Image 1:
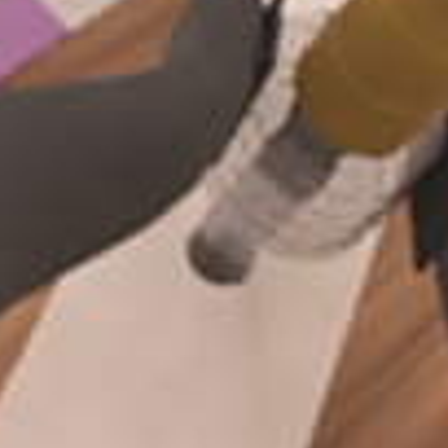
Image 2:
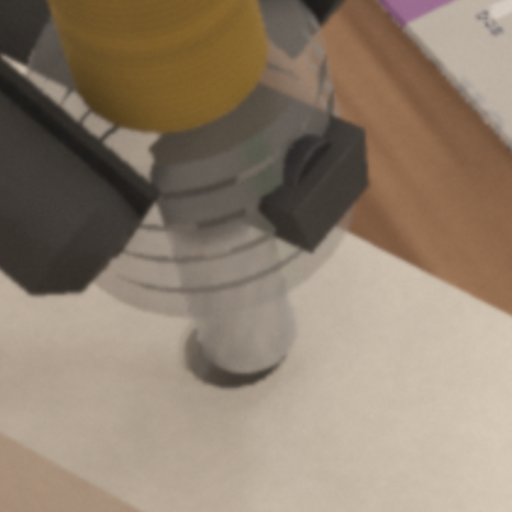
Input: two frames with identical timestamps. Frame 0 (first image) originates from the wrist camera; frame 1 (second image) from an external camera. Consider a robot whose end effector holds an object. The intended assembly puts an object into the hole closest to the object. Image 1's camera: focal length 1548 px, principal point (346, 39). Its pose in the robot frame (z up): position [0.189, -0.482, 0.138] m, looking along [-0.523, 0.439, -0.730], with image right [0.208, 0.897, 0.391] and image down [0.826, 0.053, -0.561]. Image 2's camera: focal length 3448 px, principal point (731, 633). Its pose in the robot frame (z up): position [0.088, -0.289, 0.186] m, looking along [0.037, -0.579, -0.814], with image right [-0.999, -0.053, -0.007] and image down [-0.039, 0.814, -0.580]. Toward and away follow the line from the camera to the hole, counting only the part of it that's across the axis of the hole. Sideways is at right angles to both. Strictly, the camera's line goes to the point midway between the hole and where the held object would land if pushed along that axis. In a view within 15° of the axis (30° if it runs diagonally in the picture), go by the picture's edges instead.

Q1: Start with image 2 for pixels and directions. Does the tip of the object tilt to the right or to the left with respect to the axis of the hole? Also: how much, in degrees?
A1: Right, 3°

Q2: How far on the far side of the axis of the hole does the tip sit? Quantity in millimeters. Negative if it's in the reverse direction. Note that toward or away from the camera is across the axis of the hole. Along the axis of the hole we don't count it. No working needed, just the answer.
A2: -1.0

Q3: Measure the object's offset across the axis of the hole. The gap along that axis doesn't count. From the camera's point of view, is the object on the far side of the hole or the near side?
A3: The near side

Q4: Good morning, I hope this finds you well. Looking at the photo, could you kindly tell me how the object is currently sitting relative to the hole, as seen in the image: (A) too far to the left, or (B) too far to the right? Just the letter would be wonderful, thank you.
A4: B

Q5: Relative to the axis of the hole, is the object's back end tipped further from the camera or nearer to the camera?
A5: Nearer

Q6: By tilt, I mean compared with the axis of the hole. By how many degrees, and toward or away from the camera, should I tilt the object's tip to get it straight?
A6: 2 degrees, toward the camera.
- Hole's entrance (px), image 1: (221, 254)
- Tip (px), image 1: (233, 231)
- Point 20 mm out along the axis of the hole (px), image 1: (301, 143)
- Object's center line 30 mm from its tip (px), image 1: (382, 67)
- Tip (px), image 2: (249, 335)
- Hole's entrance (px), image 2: (233, 345)
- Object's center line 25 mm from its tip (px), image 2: (172, 64)
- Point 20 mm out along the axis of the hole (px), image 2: (191, 125)
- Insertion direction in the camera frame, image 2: [0.01, 0.58, 0.81]
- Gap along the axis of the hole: 1.9 mm
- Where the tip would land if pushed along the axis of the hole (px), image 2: (252, 355)
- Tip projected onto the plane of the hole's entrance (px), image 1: (226, 241)
